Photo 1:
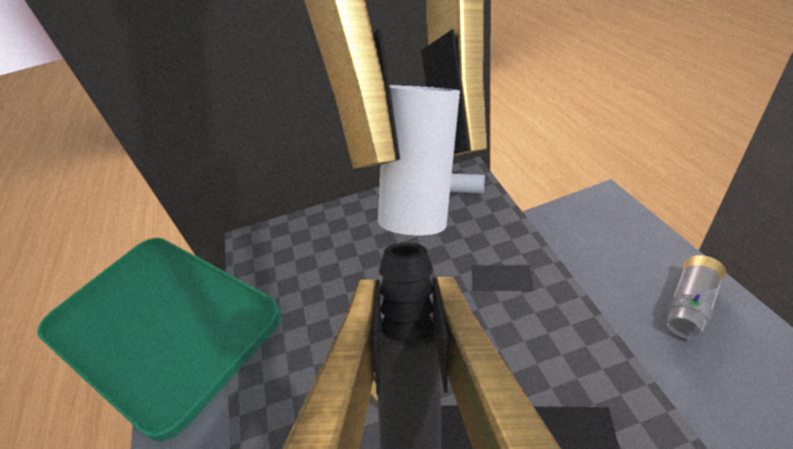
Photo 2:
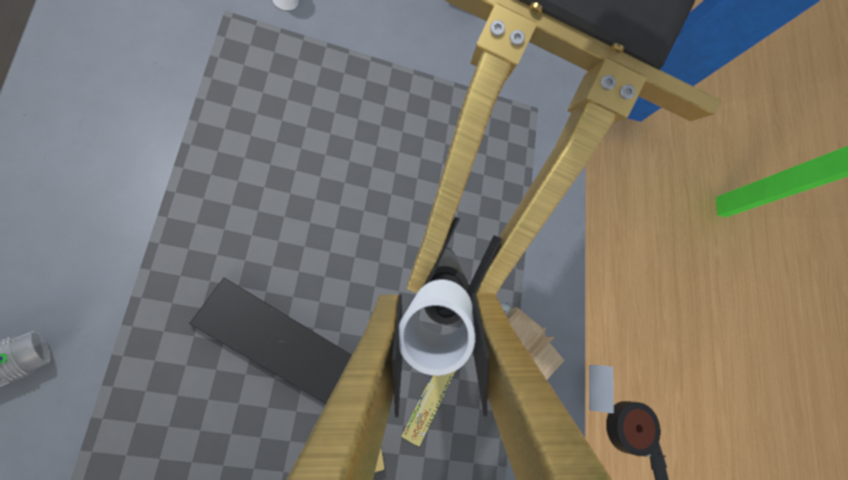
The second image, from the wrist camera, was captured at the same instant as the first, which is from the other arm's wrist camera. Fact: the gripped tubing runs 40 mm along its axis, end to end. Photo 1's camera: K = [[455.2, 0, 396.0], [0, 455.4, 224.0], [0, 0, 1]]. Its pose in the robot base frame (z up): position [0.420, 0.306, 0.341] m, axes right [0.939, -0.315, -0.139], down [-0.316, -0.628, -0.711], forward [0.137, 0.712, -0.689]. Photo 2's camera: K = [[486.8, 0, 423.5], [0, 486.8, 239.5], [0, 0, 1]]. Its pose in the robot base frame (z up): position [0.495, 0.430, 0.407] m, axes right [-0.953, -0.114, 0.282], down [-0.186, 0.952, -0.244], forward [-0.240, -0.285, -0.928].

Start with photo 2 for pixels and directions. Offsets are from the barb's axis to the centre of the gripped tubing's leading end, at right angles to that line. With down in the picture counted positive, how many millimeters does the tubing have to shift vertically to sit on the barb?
1.0 mm
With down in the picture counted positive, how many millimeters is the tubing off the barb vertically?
-1.0 mm
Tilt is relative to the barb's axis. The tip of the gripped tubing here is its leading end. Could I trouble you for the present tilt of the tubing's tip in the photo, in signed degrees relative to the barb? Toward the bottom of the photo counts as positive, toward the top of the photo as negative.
+2°
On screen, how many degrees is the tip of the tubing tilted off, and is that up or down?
2°, down
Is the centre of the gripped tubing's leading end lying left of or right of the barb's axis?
left
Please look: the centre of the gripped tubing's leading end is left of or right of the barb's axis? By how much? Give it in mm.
left, 1.9 mm
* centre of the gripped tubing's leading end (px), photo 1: (411, 223)
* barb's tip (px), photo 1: (405, 250)
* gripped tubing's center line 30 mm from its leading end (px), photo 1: (419, 123)
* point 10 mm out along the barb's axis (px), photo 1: (404, 220)
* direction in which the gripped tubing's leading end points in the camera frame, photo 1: [-0.06, 0.94, 0.33]
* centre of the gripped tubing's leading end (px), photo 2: (442, 309)
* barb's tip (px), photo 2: (446, 306)
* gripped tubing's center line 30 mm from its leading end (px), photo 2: (437, 329)
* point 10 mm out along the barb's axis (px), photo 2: (447, 313)
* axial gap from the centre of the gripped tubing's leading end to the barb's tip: 8.8 mm
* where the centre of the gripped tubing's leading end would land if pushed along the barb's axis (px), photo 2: (441, 303)
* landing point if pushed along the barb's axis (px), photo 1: (412, 250)
